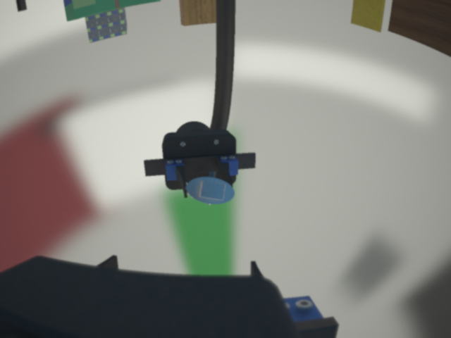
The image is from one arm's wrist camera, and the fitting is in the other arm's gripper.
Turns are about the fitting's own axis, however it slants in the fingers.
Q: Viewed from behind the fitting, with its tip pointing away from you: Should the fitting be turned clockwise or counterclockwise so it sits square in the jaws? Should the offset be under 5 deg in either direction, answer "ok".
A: Clockwise

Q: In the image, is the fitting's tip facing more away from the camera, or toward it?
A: Toward
